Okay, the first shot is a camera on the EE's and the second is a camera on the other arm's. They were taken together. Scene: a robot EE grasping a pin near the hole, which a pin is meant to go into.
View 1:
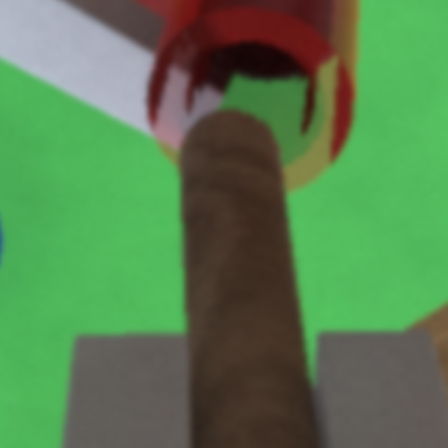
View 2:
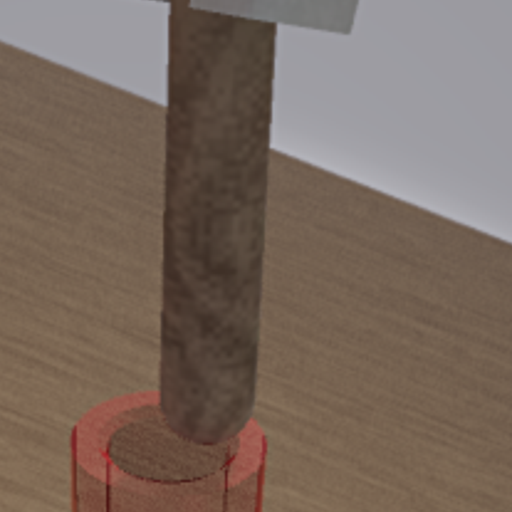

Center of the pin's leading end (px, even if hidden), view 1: [227, 135]
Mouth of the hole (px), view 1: [249, 104]
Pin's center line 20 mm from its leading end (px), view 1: [238, 259]
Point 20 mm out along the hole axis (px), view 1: [231, 209]
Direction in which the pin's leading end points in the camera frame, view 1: [0.03, -0.45, 0.89]
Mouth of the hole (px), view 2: [168, 440]
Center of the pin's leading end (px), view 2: [205, 439]
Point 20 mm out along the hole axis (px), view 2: [174, 240]
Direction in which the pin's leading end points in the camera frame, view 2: [0.00, 0.92, 0.39]
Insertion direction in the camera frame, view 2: [0.00, 0.85, 0.52]
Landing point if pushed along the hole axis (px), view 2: [205, 441]
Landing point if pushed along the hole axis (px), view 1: [227, 134]
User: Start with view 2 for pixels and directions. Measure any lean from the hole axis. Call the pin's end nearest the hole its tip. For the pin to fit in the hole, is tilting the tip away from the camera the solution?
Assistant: Yes
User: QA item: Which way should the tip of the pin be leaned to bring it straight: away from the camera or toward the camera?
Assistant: The tip should be leaned 8° away from the camera.
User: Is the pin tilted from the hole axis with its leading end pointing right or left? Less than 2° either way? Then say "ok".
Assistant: ok
